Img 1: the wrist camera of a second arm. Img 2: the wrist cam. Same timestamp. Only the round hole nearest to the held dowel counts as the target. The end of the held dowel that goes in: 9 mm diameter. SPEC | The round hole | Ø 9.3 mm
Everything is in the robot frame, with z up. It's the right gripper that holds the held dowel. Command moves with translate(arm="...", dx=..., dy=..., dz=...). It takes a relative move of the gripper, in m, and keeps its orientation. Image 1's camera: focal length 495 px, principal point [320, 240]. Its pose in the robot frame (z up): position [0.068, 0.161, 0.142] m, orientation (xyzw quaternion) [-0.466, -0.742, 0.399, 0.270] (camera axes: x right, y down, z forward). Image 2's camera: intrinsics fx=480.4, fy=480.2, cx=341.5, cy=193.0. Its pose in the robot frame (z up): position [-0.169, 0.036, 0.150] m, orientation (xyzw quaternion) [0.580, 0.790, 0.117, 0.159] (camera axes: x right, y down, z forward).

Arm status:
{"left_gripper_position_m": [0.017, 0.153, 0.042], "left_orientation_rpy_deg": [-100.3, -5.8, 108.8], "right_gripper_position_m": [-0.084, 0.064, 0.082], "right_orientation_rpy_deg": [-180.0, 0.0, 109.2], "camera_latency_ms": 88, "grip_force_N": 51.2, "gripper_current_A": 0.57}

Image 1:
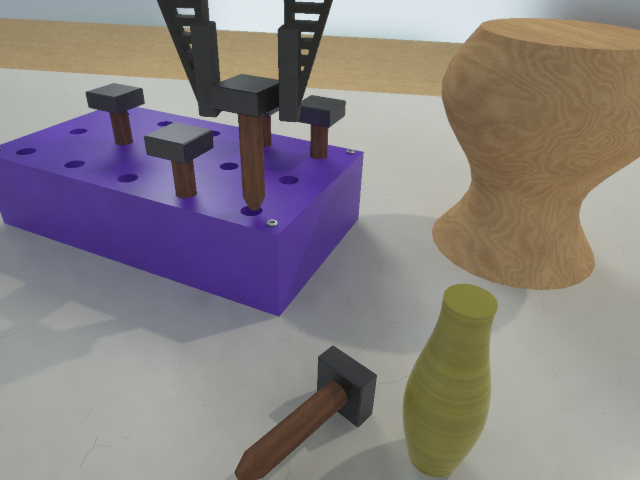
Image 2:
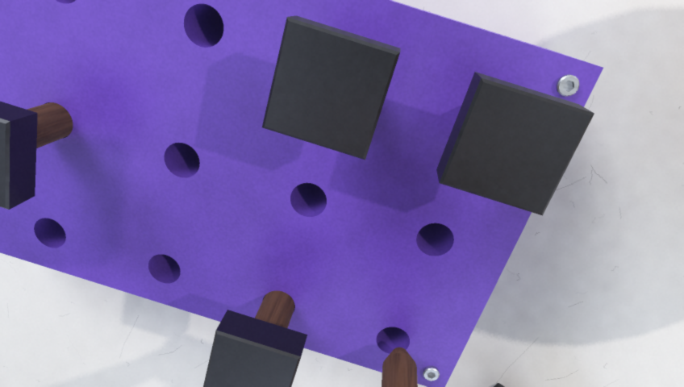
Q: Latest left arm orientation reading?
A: [-100.3, -5.8, 108.8]

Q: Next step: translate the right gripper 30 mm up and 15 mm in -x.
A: translate(arm="right", dx=-0.015, dy=0.000, dz=0.030)
